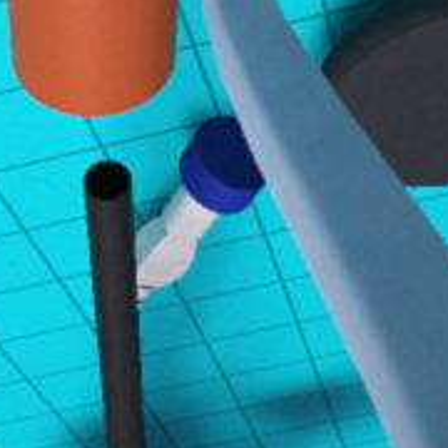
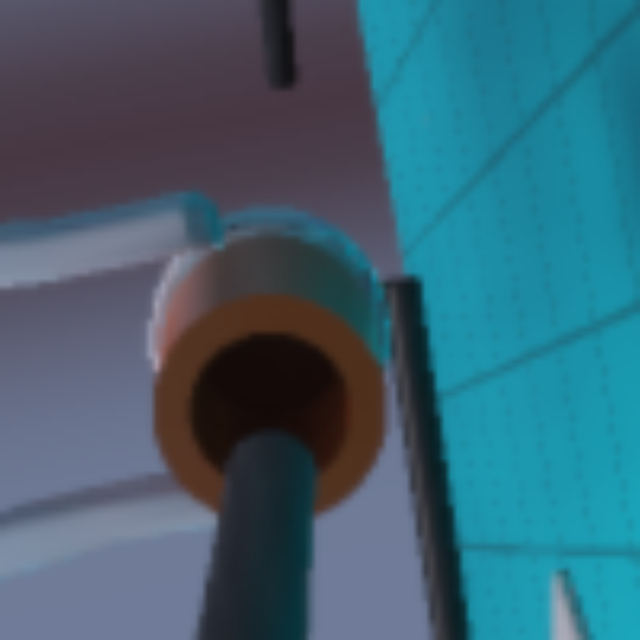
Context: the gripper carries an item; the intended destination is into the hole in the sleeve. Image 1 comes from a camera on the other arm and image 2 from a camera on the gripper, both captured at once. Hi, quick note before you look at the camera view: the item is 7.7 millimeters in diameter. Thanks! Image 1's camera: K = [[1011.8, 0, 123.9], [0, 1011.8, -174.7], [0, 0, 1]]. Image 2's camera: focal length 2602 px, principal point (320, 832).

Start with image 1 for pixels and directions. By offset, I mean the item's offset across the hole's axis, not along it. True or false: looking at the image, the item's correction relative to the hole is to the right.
False
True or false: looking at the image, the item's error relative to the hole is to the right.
True
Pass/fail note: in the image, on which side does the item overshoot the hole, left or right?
Right
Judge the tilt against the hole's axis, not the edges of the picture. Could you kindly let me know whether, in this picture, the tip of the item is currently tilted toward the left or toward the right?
The tip is tilted toward the left.
